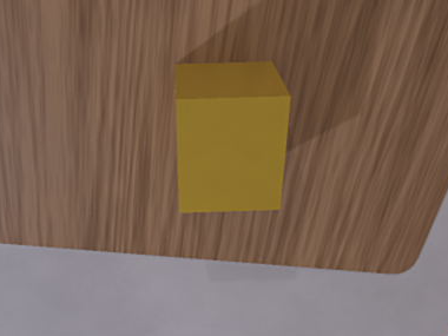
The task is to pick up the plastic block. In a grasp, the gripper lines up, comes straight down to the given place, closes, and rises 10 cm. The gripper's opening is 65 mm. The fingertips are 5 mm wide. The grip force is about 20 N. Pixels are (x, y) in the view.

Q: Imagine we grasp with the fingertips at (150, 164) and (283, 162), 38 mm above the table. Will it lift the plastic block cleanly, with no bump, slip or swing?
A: Yes.
